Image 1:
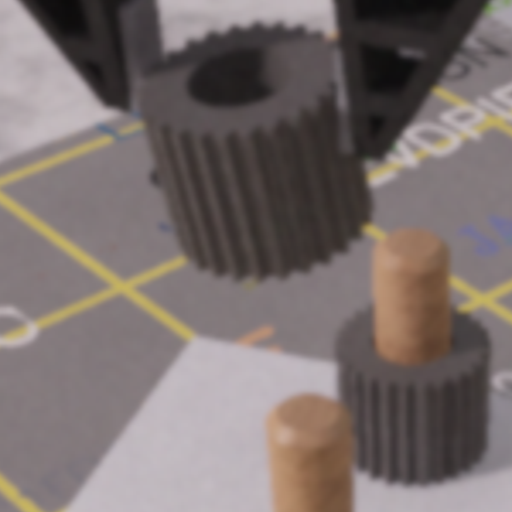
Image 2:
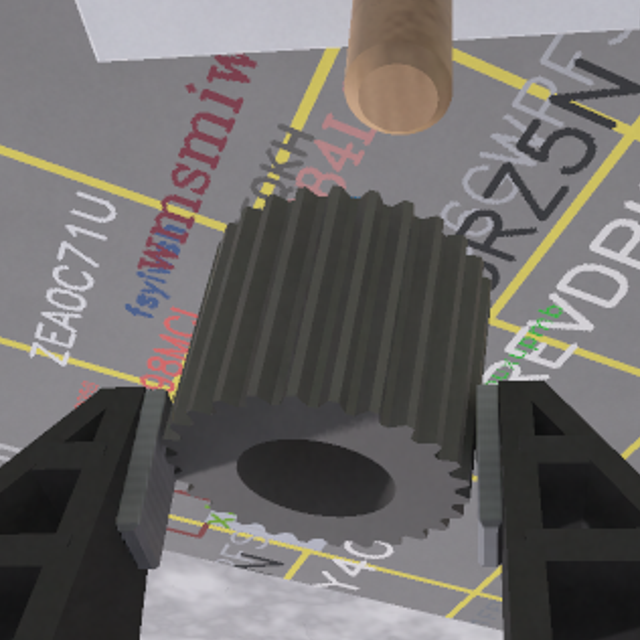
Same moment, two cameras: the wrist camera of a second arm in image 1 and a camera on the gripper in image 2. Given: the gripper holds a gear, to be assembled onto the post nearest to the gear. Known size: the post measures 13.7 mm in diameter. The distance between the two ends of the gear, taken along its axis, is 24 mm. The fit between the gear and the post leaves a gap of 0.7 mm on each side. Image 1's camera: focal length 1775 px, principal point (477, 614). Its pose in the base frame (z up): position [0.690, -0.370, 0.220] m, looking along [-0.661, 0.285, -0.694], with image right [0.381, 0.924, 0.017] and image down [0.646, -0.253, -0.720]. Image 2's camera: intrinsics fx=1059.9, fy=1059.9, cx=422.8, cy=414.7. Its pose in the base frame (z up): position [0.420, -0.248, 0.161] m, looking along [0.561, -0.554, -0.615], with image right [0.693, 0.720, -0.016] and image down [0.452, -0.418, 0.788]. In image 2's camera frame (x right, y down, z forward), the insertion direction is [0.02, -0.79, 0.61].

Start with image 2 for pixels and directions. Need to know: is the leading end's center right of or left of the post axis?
left
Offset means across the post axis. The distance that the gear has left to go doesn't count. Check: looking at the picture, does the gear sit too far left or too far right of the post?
Too far left
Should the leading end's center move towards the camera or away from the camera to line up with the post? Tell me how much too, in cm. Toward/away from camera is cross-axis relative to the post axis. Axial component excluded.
0.0 cm
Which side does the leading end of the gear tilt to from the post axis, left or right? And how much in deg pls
right, 5°
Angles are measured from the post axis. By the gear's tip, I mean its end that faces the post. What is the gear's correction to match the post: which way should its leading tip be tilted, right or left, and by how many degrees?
Left, 5 degrees
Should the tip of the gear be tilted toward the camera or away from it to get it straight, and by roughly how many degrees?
Away from the camera, 7°
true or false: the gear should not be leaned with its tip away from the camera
false
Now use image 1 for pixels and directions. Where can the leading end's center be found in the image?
(275, 221)
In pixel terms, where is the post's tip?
(307, 411)
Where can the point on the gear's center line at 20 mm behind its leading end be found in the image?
(246, 99)
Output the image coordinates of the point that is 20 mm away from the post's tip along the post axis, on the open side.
(301, 304)
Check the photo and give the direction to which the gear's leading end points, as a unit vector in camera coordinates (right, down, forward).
[0.12, 0.67, 0.73]
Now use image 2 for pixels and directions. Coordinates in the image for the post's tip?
(398, 99)
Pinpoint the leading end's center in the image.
(354, 284)
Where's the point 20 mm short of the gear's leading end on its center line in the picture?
(322, 448)
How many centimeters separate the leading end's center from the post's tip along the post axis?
3.3 cm
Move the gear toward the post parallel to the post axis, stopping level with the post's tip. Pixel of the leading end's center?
(369, 94)
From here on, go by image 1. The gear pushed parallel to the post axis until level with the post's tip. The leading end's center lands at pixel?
(288, 404)
